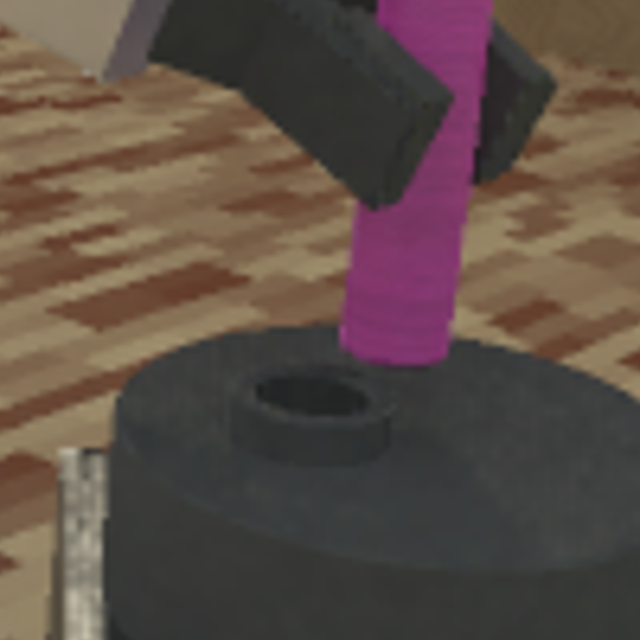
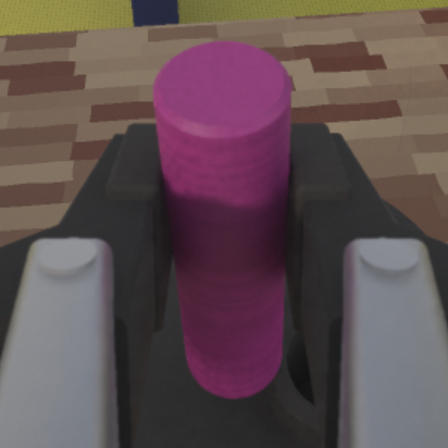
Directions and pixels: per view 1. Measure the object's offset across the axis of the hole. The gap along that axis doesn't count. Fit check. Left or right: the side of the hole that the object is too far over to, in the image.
Right
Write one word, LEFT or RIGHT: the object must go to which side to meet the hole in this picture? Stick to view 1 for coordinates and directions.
LEFT
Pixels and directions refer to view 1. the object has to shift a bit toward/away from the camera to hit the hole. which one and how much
toward, 11.5 mm
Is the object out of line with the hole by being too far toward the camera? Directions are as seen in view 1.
No
